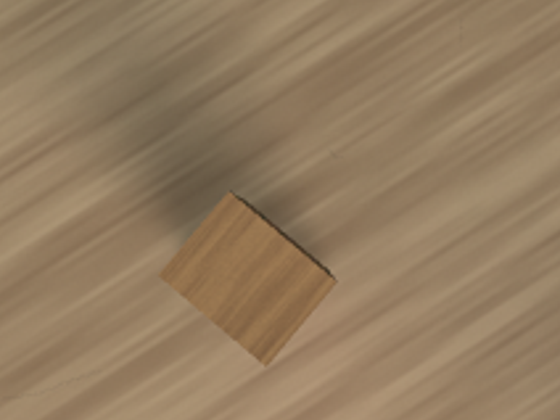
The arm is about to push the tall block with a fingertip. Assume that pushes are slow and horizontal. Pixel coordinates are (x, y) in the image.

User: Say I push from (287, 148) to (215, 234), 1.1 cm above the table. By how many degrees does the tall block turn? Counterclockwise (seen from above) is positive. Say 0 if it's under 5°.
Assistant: 40
